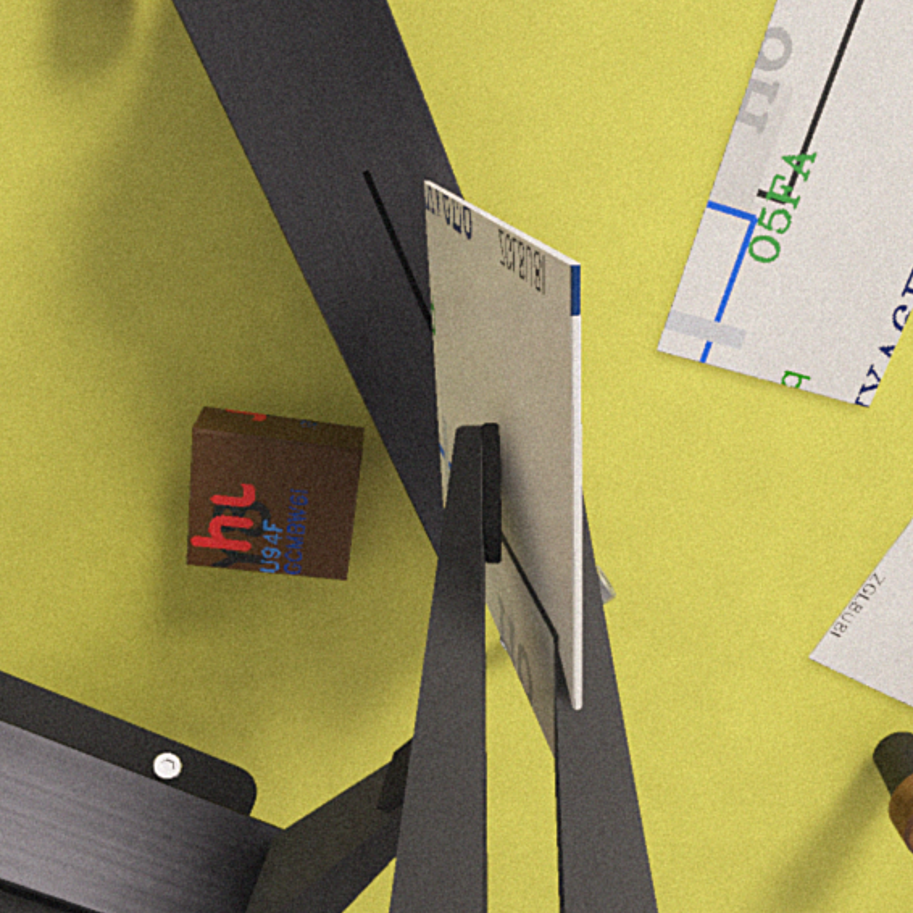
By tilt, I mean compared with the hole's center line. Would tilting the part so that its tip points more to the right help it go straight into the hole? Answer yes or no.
yes

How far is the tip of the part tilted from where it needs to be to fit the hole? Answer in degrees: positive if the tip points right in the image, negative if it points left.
-6.9°

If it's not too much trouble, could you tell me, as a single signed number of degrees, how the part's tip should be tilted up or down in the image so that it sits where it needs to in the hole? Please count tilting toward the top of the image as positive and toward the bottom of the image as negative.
+2.8°

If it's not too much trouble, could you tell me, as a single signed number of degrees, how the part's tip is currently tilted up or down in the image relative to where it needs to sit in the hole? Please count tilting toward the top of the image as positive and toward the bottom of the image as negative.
-2.8°

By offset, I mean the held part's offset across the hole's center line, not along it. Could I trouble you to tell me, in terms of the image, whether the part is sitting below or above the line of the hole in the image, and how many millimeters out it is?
Below, 1.8 mm

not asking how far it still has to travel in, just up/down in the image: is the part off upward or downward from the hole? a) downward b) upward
a

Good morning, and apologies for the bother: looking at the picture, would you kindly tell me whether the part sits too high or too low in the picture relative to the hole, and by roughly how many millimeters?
Too low, by 1.8 mm

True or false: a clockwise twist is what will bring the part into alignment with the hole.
False
